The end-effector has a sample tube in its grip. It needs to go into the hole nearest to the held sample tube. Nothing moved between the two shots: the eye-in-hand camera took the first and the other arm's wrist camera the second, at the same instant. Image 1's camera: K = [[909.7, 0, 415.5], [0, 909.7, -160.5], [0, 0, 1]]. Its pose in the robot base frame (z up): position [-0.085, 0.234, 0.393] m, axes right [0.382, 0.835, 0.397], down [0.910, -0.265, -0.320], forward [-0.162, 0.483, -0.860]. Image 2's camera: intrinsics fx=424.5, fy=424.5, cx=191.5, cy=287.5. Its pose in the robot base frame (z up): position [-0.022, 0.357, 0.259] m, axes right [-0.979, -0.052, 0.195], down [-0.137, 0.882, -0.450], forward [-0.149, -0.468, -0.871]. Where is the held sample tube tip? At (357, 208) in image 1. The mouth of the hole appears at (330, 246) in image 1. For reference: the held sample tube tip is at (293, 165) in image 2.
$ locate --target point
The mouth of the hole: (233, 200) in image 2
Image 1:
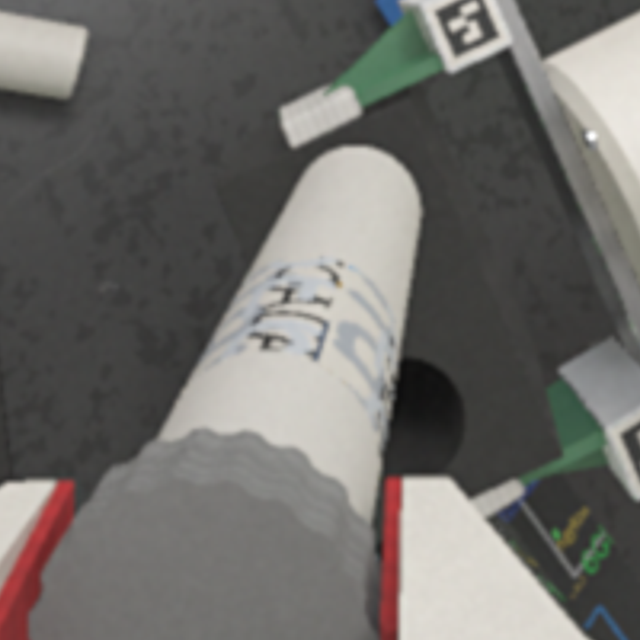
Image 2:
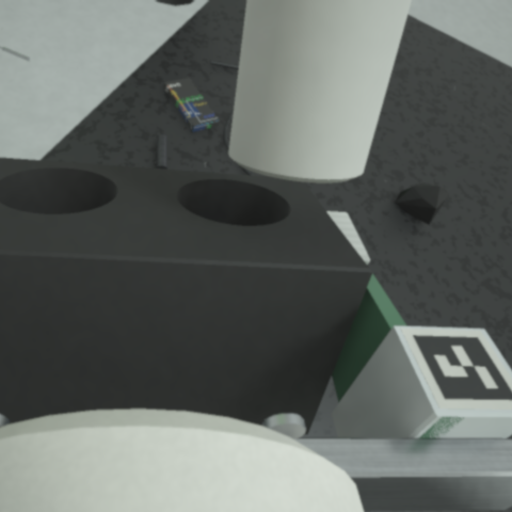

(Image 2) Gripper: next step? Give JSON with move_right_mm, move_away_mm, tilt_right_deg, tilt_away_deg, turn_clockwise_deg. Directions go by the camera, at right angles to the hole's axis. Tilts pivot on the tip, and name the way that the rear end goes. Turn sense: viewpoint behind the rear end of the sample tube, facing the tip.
{"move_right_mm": -11.3, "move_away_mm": 8.5, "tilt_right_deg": 2, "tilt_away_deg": -4, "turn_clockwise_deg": 0}
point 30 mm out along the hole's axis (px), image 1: (315, 306)
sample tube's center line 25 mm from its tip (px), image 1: (339, 261)
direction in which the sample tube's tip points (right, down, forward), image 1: [0.07, 0.02, 1.00]
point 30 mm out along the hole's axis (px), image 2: (256, 57)
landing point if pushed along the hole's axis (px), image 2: (279, 223)
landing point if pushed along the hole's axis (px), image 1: (361, 189)
